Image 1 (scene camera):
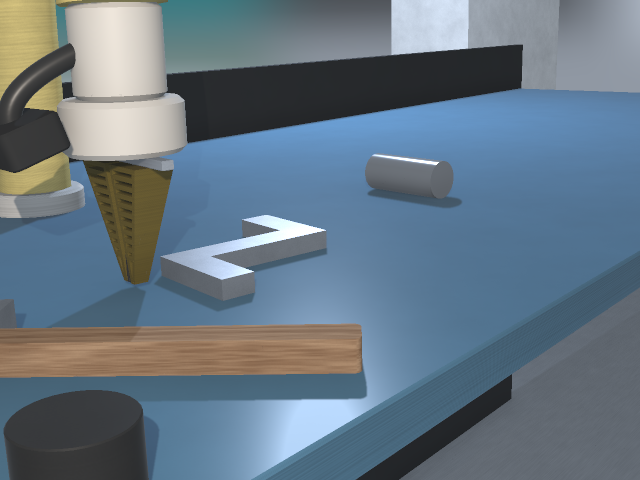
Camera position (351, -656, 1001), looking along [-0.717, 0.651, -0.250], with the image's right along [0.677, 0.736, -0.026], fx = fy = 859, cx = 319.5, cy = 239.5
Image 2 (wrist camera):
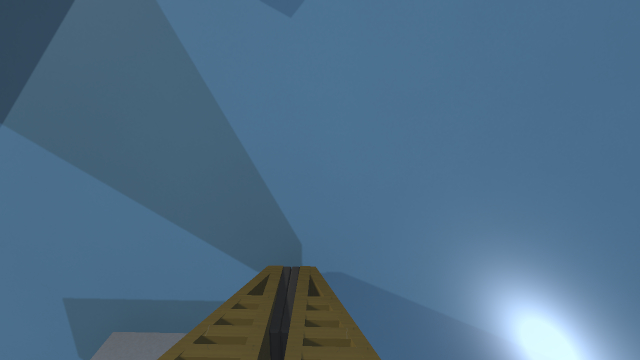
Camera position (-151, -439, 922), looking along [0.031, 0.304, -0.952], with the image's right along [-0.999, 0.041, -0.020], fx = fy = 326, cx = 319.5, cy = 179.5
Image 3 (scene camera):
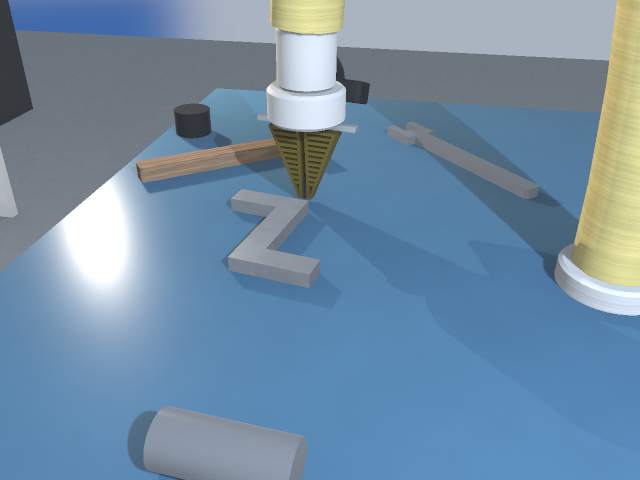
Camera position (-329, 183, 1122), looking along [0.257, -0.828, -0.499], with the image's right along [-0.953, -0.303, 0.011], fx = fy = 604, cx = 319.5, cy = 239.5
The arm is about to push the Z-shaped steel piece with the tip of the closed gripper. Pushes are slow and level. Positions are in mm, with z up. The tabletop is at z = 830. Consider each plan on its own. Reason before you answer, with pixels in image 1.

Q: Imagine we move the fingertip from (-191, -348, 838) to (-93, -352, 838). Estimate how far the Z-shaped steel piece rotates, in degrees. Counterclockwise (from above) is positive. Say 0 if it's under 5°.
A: Center of mass: (247, 251)
Path: (135, 253) to (208, 281)
Looking along the push, its line passes 62 mm right of the center of mass.
Pushing on the right turns it counterclockwise.
Answer: 34

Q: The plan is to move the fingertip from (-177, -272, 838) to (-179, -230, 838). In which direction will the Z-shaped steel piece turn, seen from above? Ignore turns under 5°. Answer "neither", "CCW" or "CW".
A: Center of mass: (247, 251)
Path: (229, 236) to (269, 227)
Looking along the push, its line passes 43 mm left of the center of mass.
Pushing on the left turns it clockwise.
Answer: CW
